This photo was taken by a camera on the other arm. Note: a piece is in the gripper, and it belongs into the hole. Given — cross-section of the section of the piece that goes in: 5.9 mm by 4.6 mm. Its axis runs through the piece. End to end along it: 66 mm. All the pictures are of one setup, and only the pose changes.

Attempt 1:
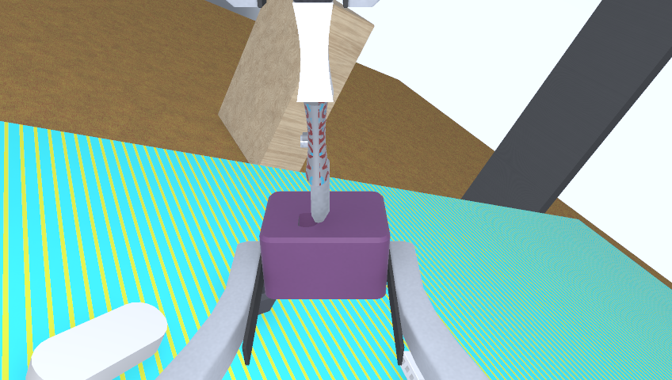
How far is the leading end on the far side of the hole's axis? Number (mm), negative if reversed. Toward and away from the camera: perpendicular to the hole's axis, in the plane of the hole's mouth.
-0.3
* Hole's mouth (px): [306, 219]

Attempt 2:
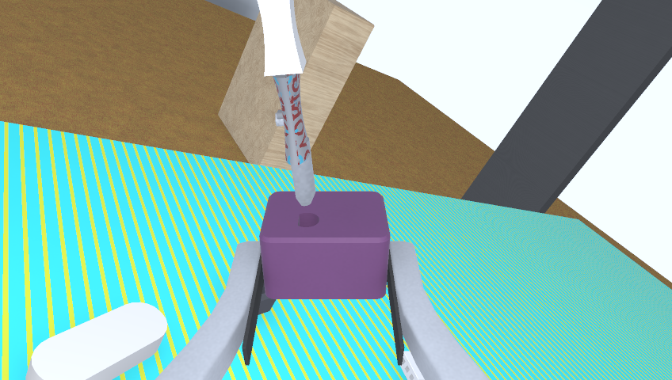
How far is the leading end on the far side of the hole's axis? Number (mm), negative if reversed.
-2.7
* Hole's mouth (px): [306, 219]
